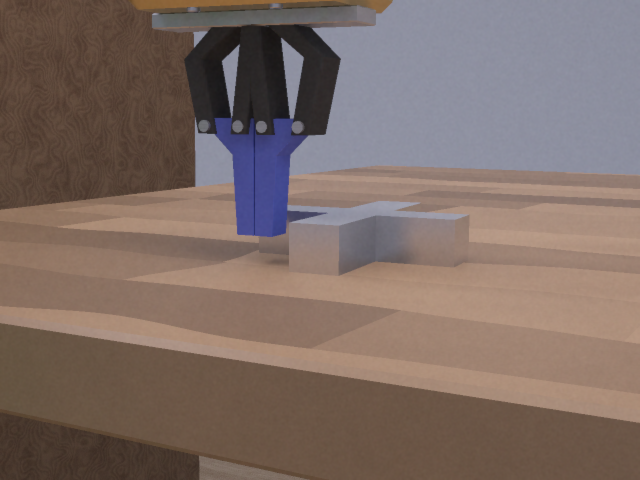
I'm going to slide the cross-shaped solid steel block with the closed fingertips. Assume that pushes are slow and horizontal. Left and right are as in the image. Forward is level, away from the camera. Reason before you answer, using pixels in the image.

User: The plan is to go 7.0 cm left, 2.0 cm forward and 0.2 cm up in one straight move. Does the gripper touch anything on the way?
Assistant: Path of the gripper's tip: (261, 233) to (94, 221)
Height above the table: 1.1 cm to 1.3 cm
Nothing is in the way.
Answer: No.
